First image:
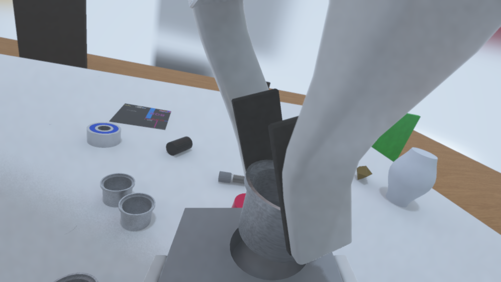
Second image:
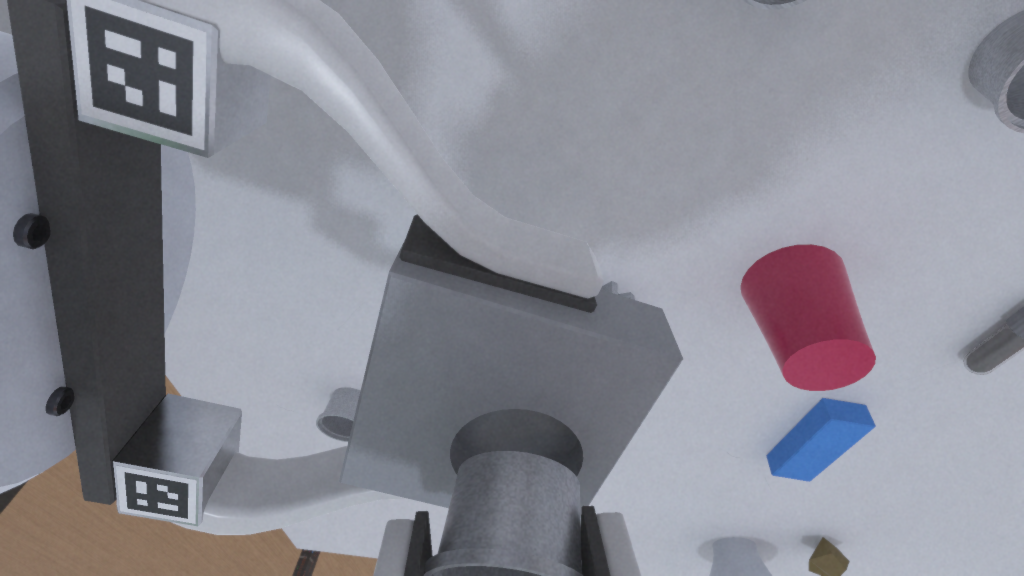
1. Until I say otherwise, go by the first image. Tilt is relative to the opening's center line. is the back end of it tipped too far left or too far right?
right
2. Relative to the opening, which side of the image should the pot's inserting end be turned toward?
Right
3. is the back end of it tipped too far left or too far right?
right
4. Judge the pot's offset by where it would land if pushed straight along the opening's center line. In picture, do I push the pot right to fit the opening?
No
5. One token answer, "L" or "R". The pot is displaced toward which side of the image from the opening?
R
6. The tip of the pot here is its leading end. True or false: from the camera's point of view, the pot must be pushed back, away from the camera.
False
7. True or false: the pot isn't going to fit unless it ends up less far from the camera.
True
